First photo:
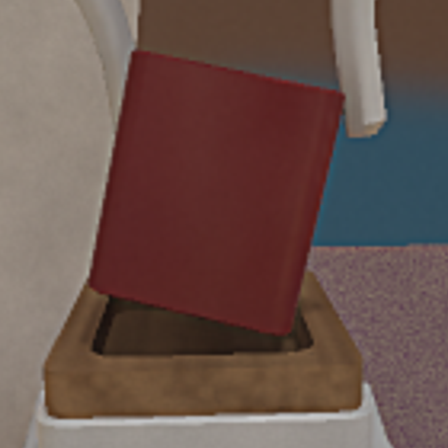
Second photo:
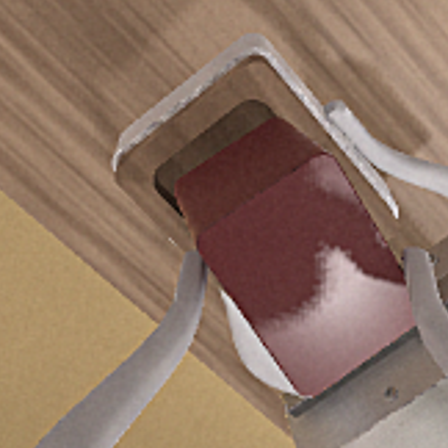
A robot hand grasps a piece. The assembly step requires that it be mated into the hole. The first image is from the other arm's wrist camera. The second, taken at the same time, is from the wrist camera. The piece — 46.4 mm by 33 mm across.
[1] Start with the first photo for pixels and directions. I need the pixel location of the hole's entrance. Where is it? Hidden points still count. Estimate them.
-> (201, 311)

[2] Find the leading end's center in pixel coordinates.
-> (204, 283)

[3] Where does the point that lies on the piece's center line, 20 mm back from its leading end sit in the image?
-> (227, 174)

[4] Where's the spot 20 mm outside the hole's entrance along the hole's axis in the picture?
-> (198, 203)

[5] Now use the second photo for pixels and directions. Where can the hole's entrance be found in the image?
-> (261, 203)

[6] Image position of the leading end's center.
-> (272, 220)

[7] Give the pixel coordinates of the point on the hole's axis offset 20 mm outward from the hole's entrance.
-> (265, 241)

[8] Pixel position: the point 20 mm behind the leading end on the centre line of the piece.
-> (293, 249)

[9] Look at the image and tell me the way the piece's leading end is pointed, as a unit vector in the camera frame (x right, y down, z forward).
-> [-0.26, -0.21, 0.94]

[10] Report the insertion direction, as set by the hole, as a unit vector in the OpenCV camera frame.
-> [-0.09, -0.36, 0.93]

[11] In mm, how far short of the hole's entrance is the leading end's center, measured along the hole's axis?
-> 6.1 mm

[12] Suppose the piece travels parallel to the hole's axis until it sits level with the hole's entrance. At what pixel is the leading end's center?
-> (270, 209)

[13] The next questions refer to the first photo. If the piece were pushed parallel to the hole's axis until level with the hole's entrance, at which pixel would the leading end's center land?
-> (205, 315)

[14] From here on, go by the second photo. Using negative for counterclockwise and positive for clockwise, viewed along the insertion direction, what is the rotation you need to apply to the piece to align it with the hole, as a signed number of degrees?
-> -9°

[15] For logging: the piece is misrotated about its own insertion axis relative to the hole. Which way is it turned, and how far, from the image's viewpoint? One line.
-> clockwise 9 degrees

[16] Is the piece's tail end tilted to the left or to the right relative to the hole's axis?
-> Right

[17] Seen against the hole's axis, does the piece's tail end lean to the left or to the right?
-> Right

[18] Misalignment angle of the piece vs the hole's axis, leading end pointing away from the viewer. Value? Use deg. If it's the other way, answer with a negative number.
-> 7

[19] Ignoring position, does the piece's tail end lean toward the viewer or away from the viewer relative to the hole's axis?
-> Toward

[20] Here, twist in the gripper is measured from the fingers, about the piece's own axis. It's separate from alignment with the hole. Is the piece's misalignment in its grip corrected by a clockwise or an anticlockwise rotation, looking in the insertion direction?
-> Clockwise

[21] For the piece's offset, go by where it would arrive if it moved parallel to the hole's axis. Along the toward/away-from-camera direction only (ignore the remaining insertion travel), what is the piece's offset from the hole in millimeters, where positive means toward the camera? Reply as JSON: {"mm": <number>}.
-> {"mm": -2.3}

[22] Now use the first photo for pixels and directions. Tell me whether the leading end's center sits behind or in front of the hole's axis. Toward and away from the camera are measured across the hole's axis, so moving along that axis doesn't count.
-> In front
